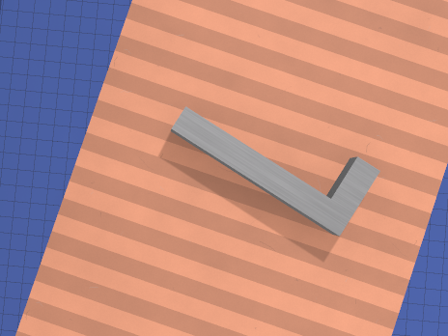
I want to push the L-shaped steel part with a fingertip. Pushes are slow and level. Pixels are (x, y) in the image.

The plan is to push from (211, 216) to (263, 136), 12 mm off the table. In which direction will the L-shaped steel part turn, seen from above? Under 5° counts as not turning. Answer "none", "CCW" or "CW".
CW
